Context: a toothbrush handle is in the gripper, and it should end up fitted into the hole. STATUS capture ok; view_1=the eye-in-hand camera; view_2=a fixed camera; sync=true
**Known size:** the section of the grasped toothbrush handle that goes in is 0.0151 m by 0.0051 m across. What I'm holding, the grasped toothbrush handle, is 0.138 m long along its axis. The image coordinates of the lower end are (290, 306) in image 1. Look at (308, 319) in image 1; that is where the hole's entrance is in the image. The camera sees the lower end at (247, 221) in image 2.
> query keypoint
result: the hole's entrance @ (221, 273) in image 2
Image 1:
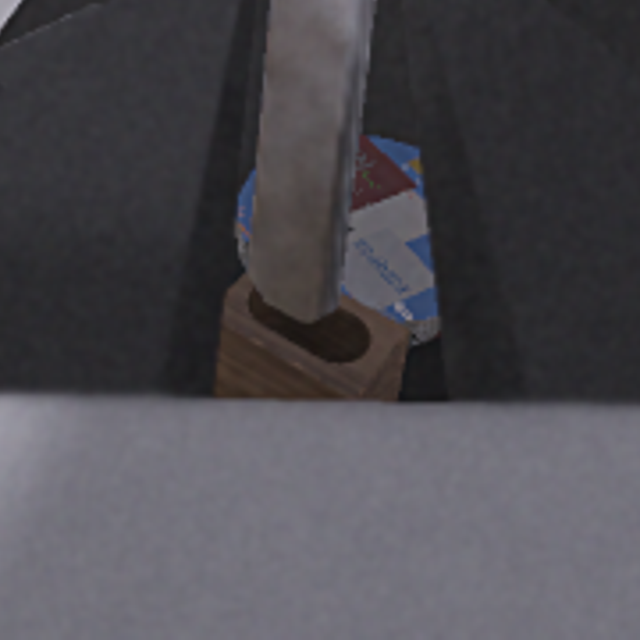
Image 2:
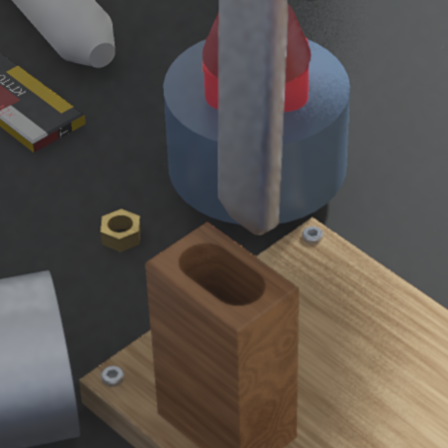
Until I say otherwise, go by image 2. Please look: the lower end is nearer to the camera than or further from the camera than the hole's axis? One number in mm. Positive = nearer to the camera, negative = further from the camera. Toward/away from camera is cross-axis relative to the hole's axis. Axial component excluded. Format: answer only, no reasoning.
-5.7
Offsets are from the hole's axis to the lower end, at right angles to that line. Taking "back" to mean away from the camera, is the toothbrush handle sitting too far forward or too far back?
too far back
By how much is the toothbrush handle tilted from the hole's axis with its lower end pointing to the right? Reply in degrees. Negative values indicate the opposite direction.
-2
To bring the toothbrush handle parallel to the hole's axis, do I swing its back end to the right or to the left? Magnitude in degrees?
2° left
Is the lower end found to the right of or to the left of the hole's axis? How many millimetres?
5.5 mm right
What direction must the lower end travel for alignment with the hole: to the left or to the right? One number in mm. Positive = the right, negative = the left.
-5.5
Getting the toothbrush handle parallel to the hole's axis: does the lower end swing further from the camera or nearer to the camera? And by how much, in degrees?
2° nearer
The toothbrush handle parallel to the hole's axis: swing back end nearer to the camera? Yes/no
No
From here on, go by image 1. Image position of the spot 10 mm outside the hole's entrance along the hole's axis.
(316, 269)
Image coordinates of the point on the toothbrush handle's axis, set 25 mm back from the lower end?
(305, 166)
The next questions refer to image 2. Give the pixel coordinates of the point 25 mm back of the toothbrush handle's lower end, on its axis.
(250, 130)
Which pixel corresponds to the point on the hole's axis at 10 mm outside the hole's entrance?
(220, 239)
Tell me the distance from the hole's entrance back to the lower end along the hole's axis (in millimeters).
9.1
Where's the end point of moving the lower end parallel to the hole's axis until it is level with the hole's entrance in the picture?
(248, 253)
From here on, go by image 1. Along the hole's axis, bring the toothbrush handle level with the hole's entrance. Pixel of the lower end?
(283, 353)
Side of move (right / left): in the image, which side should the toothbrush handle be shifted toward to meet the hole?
Right
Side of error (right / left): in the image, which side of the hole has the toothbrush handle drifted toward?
Left
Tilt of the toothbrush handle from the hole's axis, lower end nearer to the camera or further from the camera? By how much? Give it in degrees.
1° nearer
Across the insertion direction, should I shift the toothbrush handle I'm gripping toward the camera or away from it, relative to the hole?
I should shift it away from the camera.
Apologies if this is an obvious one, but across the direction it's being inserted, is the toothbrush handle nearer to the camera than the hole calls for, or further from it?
nearer
